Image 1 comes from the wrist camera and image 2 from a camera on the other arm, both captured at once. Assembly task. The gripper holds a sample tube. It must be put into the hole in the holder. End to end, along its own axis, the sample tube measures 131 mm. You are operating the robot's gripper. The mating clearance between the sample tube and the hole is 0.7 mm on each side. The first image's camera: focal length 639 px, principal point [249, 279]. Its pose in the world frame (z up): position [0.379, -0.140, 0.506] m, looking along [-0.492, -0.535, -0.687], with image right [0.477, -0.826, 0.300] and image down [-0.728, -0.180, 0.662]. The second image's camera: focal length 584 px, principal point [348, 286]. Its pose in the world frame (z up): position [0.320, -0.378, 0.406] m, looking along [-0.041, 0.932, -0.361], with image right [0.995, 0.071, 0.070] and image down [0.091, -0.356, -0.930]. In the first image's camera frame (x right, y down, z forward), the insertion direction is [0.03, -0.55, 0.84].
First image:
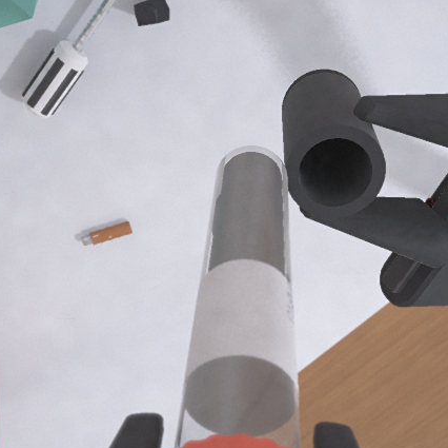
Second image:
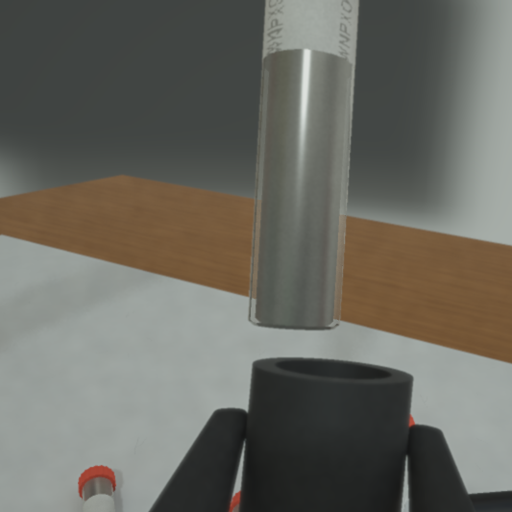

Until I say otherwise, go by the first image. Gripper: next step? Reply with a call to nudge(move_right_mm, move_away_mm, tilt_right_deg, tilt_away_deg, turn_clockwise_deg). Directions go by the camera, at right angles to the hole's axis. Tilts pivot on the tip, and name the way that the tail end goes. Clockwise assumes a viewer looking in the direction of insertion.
nudge(27.3, 4.2, 0, -2, 0)
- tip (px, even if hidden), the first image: [251, 177]
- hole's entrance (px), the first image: [335, 173]
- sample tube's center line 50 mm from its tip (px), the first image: [247, 264]
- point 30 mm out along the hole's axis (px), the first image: [344, 215]
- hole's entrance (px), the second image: [333, 369]
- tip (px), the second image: [293, 326]
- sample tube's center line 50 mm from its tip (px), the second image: [305, 127]
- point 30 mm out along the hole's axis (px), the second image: [346, 225]
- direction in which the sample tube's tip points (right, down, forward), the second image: [-0.06, 1.00, 0.01]
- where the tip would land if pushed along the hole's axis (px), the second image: [291, 351]
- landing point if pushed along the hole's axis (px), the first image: [252, 169]
